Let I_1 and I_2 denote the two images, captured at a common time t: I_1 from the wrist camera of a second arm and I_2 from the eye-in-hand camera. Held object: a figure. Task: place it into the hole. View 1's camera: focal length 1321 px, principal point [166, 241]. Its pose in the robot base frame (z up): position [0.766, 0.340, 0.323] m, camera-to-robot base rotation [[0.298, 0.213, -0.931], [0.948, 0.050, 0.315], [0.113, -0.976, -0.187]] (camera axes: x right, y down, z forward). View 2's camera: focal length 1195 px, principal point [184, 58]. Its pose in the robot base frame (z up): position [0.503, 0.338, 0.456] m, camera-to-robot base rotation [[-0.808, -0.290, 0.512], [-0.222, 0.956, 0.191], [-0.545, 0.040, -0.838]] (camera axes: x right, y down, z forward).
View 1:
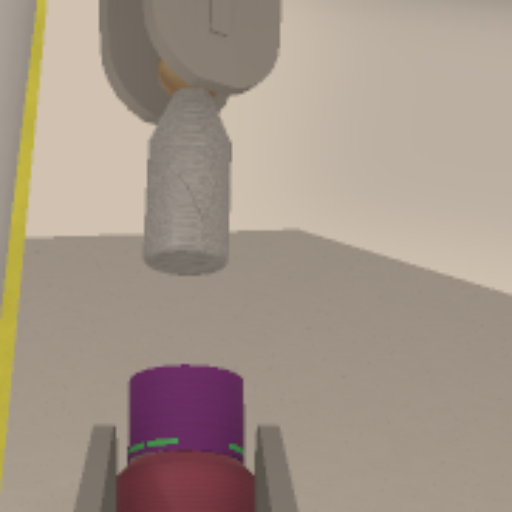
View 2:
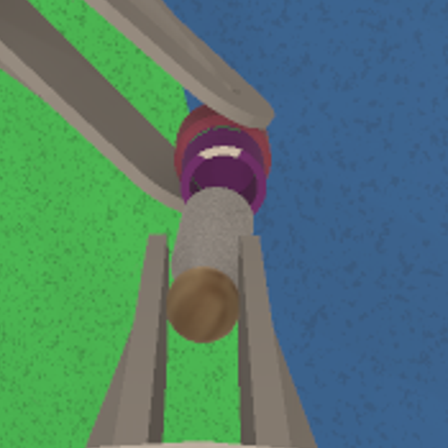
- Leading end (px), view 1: [185, 263]
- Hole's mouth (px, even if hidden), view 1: [186, 382]
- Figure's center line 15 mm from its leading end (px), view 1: [189, 165]
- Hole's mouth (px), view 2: [223, 186]
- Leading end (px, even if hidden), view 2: [217, 219]
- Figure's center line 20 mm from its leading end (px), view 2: [208, 271]
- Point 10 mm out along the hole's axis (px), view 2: [224, 208]
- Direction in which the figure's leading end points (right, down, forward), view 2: [0.10, -0.27, 0.96]
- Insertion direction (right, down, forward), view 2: [0.02, -0.28, 0.96]
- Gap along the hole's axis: 16.9 mm
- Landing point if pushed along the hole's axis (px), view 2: [217, 181]
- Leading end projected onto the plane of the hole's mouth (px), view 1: [184, 378]
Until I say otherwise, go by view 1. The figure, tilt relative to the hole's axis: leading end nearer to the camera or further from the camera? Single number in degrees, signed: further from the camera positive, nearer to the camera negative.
+4
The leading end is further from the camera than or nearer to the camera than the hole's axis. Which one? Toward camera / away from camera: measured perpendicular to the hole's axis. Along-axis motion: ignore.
Nearer
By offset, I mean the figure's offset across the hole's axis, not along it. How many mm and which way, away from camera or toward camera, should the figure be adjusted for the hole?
1.5 mm away from the camera.
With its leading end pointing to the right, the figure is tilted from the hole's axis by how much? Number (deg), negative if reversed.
-2
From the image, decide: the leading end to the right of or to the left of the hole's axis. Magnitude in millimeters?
0.2 mm left
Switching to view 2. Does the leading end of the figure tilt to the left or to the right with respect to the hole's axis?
Right
